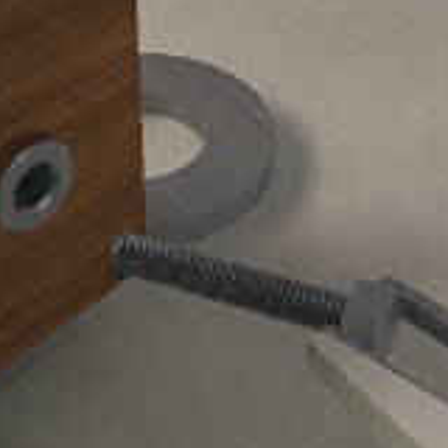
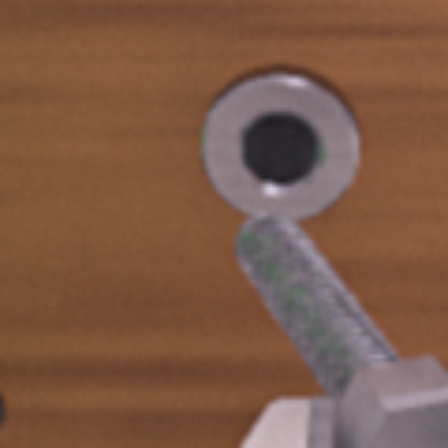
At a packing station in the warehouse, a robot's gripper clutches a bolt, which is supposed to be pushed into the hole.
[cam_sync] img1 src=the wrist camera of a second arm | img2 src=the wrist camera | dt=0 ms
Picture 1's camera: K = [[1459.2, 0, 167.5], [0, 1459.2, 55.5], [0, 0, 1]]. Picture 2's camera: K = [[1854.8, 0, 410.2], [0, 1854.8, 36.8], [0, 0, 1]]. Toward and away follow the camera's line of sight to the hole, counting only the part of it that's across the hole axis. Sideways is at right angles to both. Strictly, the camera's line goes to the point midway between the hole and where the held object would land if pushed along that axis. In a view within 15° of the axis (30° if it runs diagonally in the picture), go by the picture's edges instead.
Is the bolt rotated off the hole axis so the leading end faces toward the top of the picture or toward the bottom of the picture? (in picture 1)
down
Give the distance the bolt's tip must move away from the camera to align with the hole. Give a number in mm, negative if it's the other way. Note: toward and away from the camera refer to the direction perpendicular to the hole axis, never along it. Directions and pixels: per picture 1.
-1
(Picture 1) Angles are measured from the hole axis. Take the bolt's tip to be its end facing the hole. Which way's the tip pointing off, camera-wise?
Toward the camera.
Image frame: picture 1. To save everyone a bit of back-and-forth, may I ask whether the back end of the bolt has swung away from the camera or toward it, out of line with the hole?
Away
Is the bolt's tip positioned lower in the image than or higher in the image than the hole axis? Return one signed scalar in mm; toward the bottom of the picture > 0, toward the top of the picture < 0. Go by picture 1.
0
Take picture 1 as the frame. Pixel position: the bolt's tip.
(120, 250)
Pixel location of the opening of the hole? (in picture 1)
(36, 188)
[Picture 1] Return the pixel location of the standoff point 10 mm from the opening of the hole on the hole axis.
(82, 220)
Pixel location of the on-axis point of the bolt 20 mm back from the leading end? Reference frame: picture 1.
(252, 289)
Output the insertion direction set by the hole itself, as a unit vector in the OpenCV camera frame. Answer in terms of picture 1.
[-0.70, -0.40, 0.59]
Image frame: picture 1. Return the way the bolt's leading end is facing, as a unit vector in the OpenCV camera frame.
[-0.90, -0.21, 0.39]
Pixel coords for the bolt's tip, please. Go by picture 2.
(267, 242)
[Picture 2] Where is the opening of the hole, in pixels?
(279, 152)
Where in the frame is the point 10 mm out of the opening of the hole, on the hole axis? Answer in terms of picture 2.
(272, 196)
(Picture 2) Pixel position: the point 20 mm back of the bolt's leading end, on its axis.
(336, 339)
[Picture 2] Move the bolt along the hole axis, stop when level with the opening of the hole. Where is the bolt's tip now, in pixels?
(279, 161)
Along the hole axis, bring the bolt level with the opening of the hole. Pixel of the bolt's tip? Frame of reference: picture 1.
(36, 192)
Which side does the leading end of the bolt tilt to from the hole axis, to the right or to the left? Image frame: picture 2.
left
